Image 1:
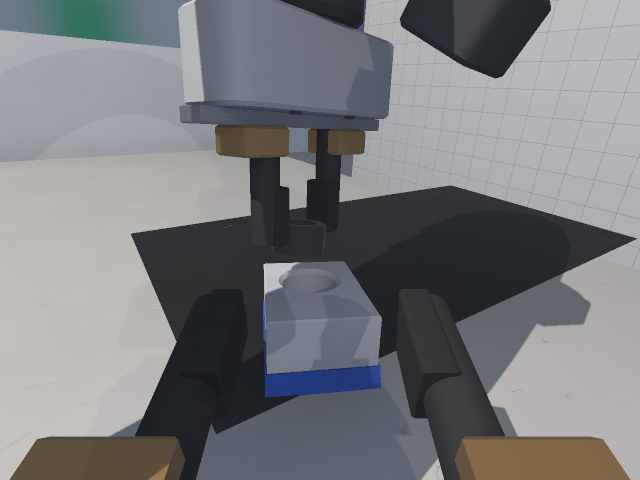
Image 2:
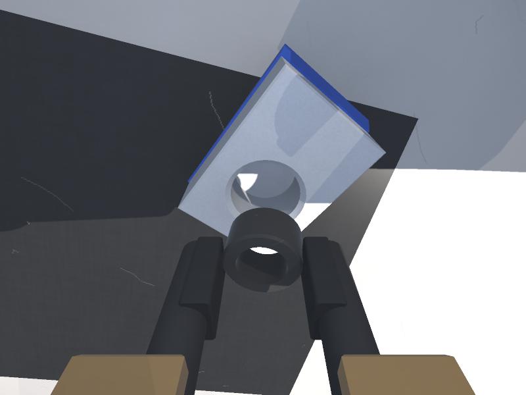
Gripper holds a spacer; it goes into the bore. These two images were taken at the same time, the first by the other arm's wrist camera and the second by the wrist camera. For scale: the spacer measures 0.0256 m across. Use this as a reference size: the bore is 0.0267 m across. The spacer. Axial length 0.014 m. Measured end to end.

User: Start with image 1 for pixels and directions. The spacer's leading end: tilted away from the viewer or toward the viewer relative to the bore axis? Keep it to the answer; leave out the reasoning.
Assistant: Toward

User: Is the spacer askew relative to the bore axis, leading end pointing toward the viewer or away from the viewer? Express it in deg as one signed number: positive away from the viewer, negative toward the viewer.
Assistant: -5

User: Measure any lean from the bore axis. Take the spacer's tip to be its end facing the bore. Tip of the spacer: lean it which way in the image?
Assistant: Right

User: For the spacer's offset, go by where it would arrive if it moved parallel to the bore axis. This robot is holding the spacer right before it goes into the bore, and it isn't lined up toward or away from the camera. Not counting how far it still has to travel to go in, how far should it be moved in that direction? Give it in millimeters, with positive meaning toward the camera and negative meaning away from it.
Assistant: +5.9 mm

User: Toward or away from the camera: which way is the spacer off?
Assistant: Away from the camera

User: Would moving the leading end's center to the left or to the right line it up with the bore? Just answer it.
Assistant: Right

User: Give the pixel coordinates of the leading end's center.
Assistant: [298, 250]

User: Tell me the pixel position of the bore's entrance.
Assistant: [309, 279]

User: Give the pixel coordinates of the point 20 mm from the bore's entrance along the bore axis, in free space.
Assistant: [310, 240]

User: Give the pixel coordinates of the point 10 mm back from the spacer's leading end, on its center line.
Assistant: [299, 230]

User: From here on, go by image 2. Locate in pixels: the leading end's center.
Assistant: [265, 237]

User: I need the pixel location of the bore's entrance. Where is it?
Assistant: [265, 197]

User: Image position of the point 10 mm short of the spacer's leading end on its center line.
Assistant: [262, 257]

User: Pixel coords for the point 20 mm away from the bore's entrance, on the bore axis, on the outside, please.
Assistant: [266, 230]

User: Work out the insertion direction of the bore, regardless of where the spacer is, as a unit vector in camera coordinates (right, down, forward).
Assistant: [0.00, -0.52, 0.85]

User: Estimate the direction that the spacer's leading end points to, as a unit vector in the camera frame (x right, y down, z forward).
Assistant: [0.09, -0.55, 0.83]

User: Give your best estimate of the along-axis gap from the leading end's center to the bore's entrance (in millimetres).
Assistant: 13.2 mm

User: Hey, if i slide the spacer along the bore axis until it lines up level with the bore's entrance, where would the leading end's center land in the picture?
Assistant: [265, 215]

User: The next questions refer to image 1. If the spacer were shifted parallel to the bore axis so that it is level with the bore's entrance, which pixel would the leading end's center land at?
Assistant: [297, 274]
